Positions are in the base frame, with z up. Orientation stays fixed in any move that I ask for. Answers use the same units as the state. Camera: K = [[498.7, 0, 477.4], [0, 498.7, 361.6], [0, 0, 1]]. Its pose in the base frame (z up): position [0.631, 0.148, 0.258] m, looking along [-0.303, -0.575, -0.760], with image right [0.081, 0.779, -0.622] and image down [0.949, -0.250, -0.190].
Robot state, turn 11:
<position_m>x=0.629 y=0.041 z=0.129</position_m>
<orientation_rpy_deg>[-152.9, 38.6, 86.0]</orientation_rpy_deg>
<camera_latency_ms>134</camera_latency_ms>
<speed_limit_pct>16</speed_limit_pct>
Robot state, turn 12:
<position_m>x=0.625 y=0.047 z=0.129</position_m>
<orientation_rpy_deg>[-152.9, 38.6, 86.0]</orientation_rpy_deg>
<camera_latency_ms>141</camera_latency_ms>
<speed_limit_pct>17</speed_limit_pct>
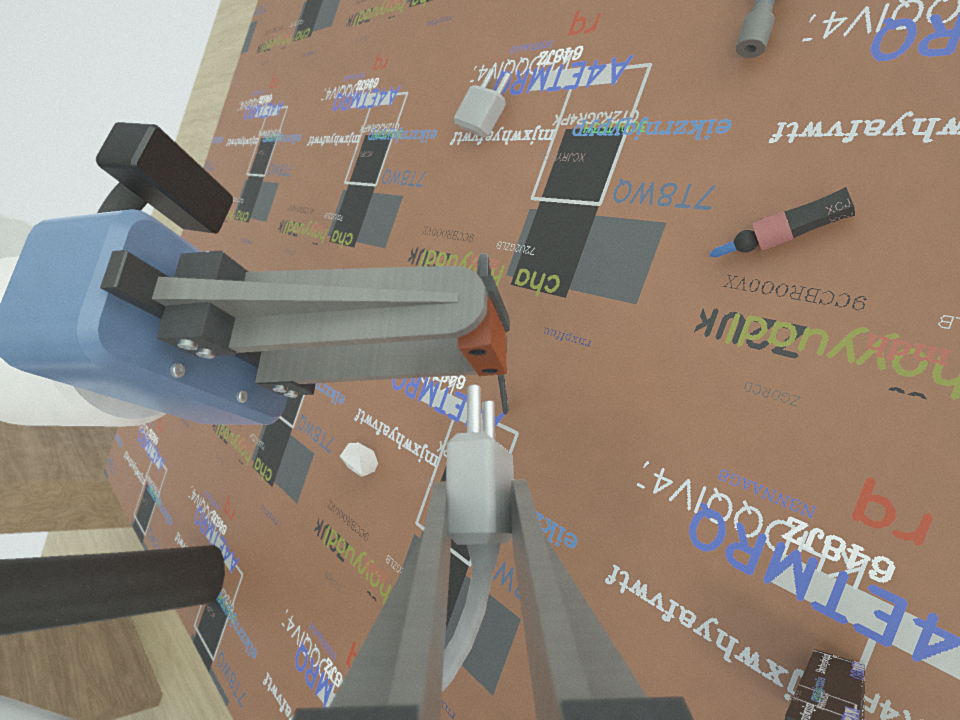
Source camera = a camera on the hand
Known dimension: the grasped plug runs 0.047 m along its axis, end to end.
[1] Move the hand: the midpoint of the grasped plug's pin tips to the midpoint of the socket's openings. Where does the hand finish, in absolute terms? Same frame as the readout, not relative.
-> x=0.614 y=0.049 z=0.129
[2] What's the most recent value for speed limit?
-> 17%
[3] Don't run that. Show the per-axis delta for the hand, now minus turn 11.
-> x=-0.004 y=0.006 z=0.000
